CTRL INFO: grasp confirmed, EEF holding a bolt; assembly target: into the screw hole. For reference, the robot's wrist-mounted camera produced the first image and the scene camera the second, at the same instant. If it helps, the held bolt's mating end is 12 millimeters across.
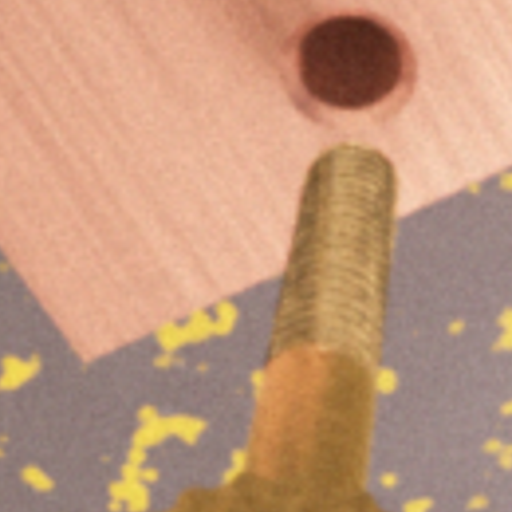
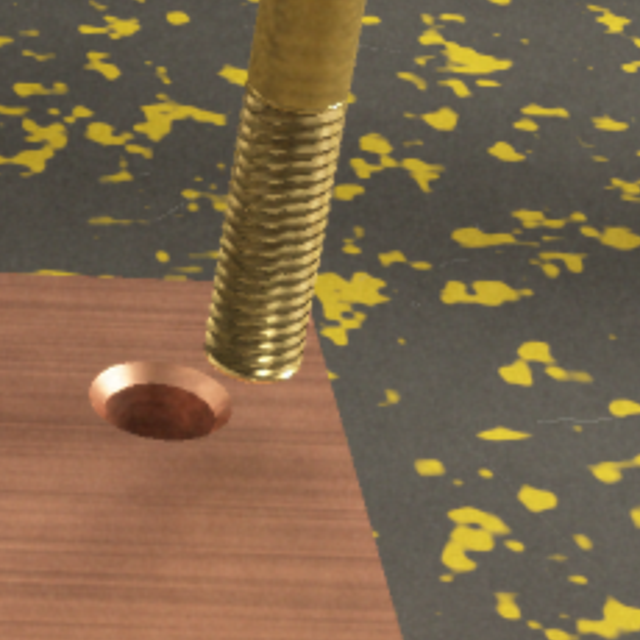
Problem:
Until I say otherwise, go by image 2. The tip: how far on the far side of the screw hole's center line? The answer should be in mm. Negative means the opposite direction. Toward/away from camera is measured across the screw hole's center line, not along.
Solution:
-2
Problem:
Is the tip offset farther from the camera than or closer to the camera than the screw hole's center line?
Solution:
closer
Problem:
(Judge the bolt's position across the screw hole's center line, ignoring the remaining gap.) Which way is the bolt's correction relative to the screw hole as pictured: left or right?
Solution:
Left
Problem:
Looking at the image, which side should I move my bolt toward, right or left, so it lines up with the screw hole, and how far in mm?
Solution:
Left, 10 mm
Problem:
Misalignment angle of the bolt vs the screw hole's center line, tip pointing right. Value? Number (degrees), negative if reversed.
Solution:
-2
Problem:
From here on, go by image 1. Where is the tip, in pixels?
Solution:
x=352, y=180
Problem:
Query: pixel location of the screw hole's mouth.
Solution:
x=348, y=70
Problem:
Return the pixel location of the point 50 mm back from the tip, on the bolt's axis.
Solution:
x=302, y=491
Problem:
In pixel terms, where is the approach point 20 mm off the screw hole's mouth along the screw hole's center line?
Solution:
x=334, y=153
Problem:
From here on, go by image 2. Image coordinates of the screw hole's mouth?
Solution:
x=161, y=400
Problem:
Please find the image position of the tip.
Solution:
x=251, y=357
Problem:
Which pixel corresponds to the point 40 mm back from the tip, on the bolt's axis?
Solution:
x=301, y=64
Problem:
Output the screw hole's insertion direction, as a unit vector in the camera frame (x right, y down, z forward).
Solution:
[-0.06, 0.89, 0.45]
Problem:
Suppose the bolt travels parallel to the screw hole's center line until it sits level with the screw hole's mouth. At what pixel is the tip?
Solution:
x=243, y=421
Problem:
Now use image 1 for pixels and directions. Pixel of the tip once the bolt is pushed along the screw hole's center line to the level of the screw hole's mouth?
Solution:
x=358, y=142
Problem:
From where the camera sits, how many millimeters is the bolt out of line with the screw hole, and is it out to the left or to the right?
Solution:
3 mm, to the right
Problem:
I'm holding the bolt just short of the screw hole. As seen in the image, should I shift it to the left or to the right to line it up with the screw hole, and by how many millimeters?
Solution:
To the left, 3 mm
